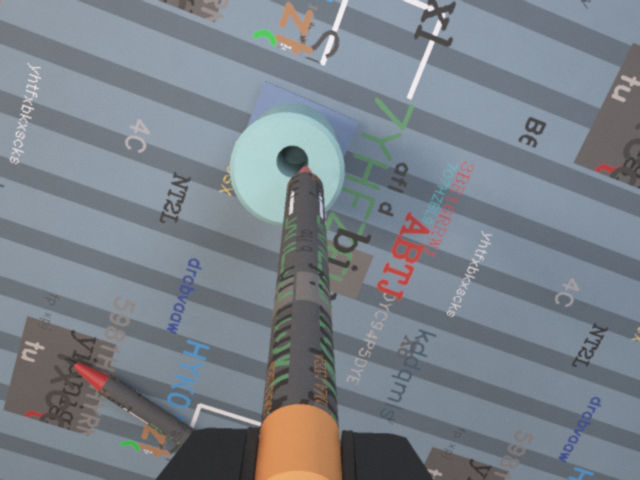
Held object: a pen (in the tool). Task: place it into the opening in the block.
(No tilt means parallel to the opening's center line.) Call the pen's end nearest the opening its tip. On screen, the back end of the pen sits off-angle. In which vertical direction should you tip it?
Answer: Up
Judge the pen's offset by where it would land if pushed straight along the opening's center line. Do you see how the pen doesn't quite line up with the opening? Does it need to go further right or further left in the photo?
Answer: It needs to go further left.
